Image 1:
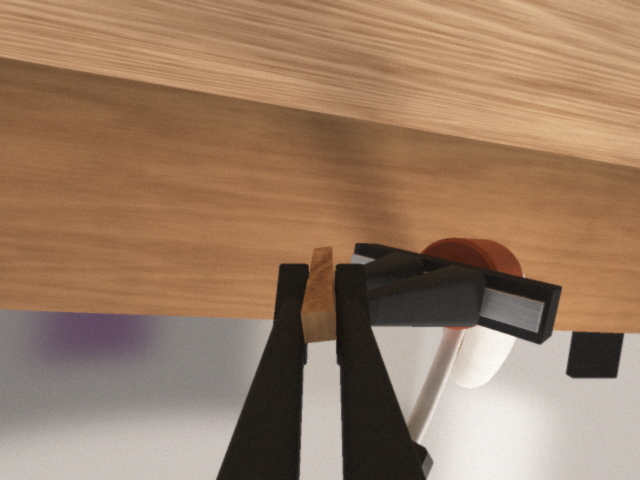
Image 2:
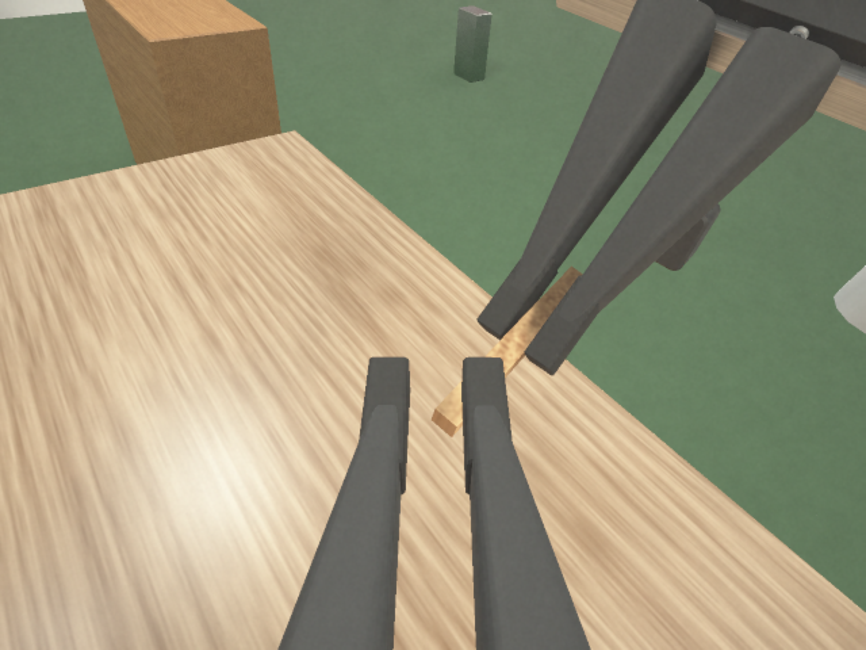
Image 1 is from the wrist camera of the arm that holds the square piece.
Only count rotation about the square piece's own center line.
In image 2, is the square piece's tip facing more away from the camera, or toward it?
toward

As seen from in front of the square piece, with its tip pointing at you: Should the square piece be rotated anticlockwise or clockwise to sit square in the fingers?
anticlockwise
